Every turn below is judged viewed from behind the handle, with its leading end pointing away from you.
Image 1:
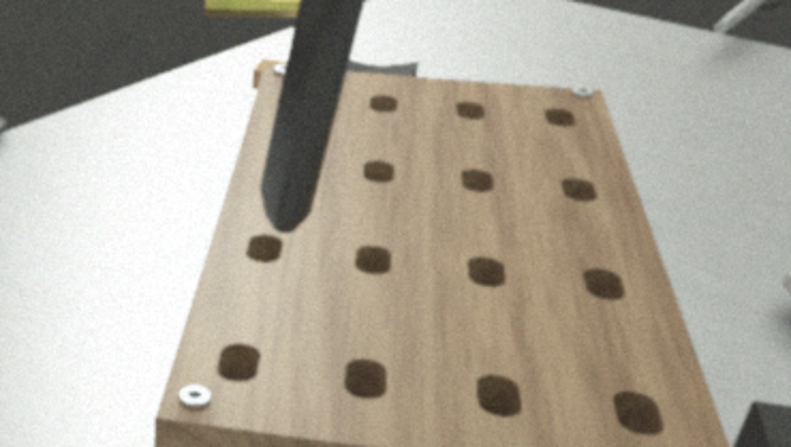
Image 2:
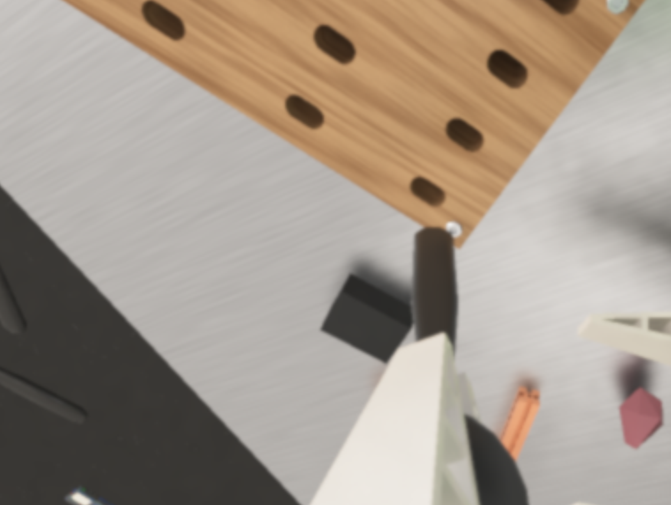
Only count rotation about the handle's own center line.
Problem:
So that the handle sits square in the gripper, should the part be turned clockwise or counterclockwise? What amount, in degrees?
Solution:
25.0° counterclockwise
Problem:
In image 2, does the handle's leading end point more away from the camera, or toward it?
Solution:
away
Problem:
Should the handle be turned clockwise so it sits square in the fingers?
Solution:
no
